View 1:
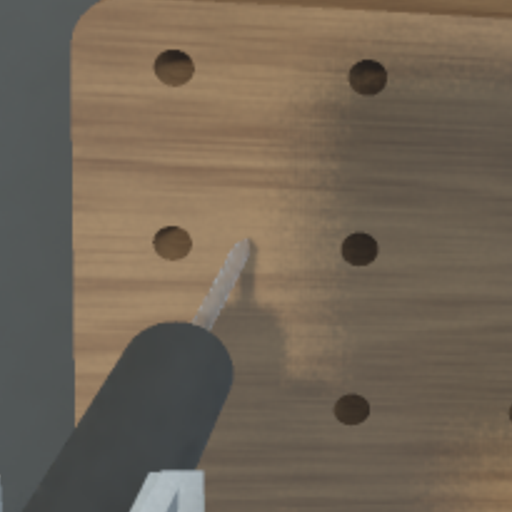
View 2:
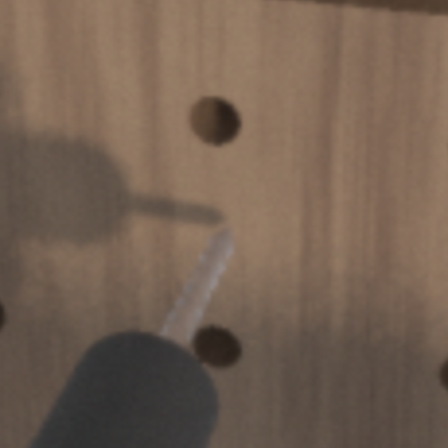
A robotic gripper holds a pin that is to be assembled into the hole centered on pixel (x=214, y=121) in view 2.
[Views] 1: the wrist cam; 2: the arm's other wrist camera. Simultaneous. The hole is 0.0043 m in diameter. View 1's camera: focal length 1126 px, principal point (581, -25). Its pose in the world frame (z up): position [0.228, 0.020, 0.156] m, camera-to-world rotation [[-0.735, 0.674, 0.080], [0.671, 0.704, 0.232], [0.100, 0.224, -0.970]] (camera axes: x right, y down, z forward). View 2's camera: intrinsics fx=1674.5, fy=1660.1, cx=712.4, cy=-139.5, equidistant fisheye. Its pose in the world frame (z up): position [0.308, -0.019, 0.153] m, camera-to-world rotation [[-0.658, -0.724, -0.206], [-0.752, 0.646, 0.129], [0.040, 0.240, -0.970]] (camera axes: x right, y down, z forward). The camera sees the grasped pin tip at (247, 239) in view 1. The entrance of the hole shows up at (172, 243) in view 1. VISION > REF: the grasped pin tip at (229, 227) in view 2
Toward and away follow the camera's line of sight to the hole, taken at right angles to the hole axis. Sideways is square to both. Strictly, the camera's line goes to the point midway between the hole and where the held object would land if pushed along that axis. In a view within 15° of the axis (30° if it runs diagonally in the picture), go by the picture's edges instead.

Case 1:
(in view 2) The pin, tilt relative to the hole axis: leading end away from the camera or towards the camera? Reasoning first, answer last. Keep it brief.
If it were straight, the pin would be seen about 30° from end-on
It's seen about 28° from end-on
Its back end leans 30 - 28 = 2° towards the camera, so its leading end points away from the camera
Answer: away

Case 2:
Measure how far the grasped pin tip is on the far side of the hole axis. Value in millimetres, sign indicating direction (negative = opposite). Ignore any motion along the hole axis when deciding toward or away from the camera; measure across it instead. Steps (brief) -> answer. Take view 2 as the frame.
View 2: leading end at (229, 227), hole at (214, 121)
View 1: leading end at (247, 239), hole at (172, 243)
Let g be the gap along the axis, d the offset away from view 2's camera, and s the offset to the right in view 2
s ≈ 5.1 mm
In view 2 it looks 6.7 mm out along the axis: 0.46 g + 0.89 d - 0.04 s = 6.7
In view 1 it looks 7.0 mm across the axis (right is positive): 1.0 d = 7.0
Solving: g = 1.5 mm, d = 7.0 mm
Answer: 7.0

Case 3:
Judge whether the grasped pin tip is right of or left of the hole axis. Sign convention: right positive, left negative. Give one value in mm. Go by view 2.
5.1
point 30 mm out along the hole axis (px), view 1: (86, 397)
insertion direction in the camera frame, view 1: [-0.10, -0.22, 0.97]
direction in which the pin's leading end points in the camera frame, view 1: [-0.06, -0.20, 0.98]
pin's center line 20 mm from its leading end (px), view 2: (171, 344)
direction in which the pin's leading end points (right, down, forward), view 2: [-0.06, -0.20, 0.98]
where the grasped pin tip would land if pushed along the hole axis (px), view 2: (233, 219)
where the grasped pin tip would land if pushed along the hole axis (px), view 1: (249, 233)
